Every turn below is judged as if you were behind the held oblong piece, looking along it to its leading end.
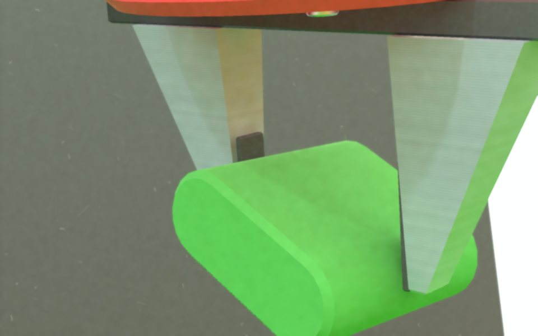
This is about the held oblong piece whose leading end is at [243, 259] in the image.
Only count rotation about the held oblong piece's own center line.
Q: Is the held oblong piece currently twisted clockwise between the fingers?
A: No

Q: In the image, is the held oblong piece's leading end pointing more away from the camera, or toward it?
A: Toward
